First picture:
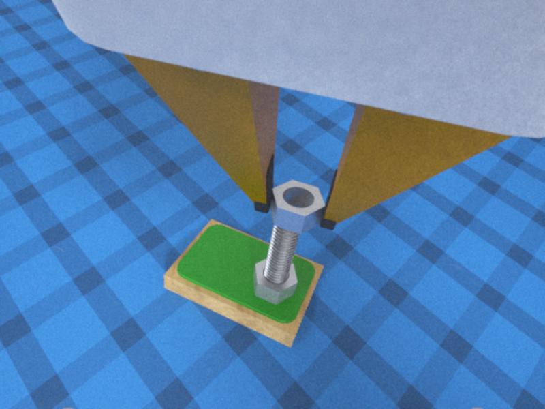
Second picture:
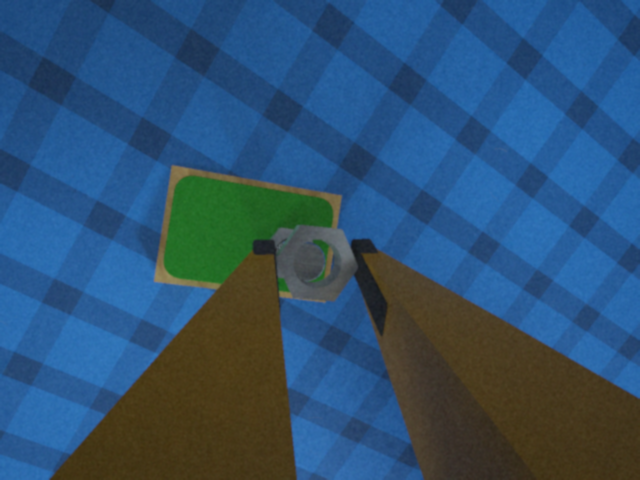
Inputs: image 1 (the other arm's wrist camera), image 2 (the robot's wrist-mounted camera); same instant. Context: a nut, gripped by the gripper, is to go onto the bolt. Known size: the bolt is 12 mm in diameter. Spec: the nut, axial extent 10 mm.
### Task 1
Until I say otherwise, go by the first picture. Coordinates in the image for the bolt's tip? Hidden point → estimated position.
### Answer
(290, 216)
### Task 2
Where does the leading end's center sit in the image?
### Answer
(294, 215)
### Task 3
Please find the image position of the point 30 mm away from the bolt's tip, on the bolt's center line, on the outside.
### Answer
(304, 157)
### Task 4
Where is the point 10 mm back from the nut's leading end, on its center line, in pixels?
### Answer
(298, 197)
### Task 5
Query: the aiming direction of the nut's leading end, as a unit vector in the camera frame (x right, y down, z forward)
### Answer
[-0.11, 0.75, 0.66]
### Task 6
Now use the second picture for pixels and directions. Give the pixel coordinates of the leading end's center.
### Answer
(312, 260)
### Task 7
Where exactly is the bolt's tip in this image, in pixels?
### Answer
(306, 261)
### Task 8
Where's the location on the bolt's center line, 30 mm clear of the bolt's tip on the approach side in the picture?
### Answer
(327, 273)
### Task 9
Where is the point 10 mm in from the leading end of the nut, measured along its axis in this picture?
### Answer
(317, 263)
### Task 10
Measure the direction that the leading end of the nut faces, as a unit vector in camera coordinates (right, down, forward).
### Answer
[-0.16, -0.03, 0.99]
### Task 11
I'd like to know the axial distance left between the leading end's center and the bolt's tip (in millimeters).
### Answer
0.8 mm
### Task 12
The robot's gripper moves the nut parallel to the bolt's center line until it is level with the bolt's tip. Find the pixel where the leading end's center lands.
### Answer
(312, 260)
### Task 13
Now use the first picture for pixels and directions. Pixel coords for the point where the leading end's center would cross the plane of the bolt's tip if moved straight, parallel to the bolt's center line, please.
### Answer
(294, 217)
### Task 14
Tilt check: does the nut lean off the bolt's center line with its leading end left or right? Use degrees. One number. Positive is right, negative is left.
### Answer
1.9
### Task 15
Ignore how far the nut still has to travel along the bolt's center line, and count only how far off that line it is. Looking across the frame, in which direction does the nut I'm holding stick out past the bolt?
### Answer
To the right.
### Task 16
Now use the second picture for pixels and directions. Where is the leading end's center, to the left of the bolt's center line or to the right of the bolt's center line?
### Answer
right
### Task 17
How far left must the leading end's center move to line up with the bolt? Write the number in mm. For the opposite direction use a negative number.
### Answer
1.8
